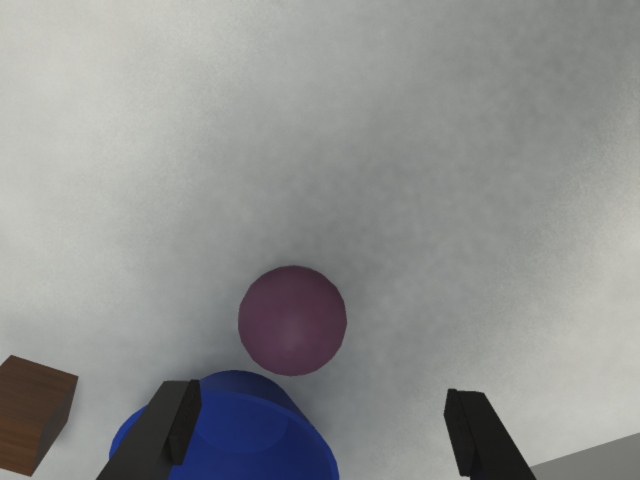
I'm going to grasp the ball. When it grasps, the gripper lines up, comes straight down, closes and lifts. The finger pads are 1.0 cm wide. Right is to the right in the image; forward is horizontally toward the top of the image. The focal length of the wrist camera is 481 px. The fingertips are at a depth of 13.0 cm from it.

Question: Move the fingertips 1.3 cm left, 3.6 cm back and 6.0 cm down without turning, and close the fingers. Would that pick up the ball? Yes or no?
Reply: No
